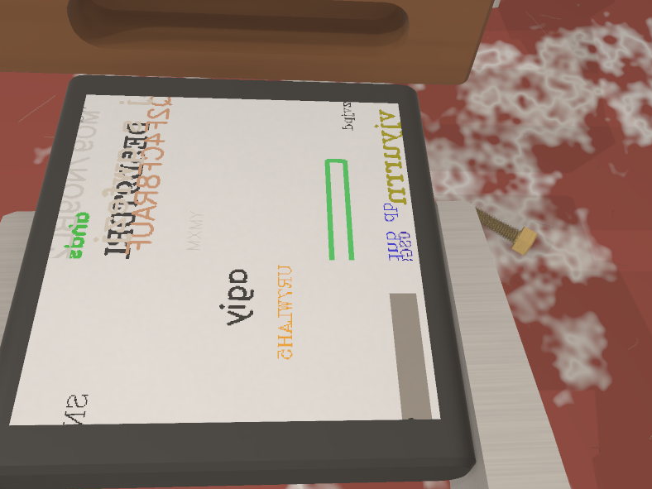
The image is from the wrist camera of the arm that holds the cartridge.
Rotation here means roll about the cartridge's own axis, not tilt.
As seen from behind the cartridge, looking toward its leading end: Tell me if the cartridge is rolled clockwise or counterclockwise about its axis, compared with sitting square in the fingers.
Clockwise
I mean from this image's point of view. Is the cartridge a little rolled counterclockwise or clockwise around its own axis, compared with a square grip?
Clockwise
